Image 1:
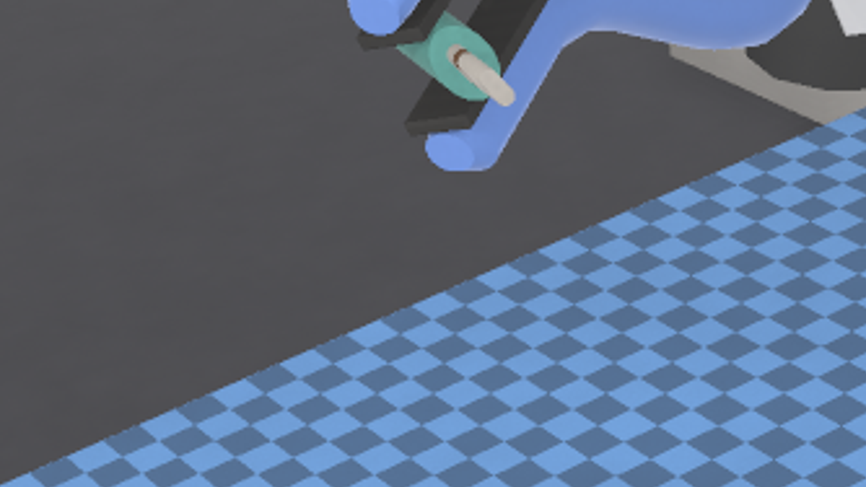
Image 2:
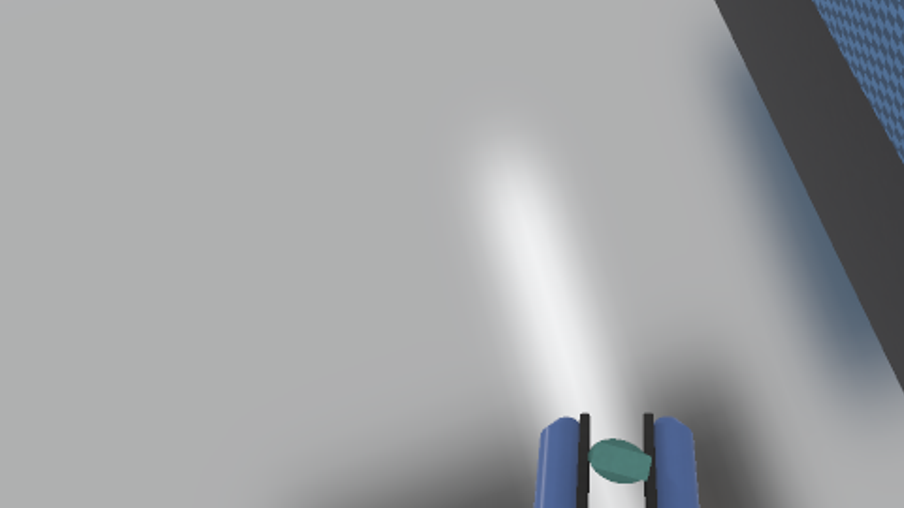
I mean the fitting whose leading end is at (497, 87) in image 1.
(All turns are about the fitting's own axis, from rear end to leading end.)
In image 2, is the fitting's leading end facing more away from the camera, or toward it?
Away
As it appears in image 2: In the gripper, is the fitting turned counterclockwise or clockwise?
Clockwise
